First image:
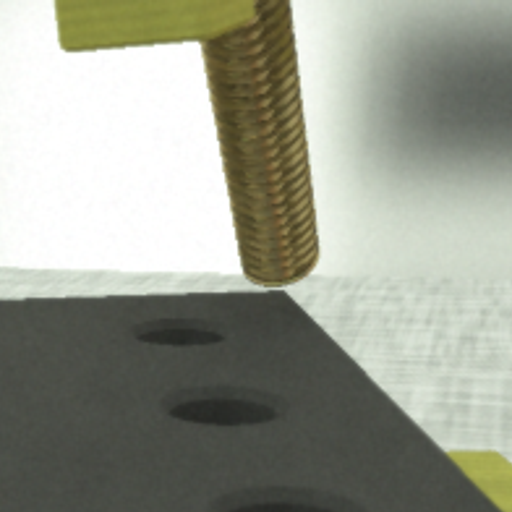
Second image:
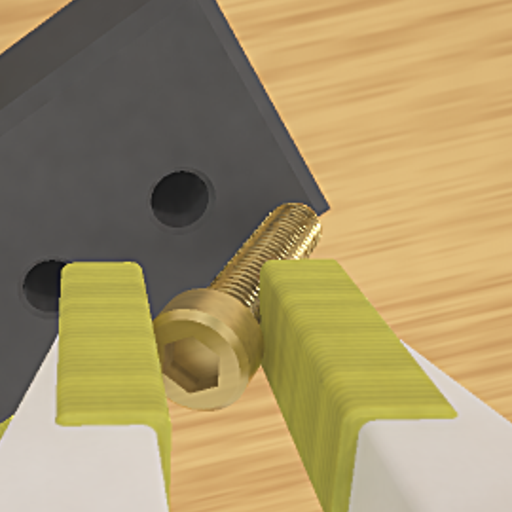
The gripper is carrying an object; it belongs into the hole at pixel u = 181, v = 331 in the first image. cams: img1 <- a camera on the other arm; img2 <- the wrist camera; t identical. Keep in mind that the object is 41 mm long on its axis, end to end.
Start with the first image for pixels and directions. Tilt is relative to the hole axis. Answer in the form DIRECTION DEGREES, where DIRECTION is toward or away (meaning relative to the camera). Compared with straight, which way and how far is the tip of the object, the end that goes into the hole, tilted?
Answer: away 32
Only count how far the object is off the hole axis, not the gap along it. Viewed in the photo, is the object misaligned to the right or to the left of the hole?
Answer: Right
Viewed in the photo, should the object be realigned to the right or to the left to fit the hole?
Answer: Left
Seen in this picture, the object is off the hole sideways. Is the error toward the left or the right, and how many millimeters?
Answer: Toward the right, 9.0 mm
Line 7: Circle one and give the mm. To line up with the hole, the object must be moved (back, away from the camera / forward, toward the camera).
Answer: Forward, toward the camera, 13.1 mm
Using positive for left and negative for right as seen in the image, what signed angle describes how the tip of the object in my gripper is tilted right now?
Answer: -11°
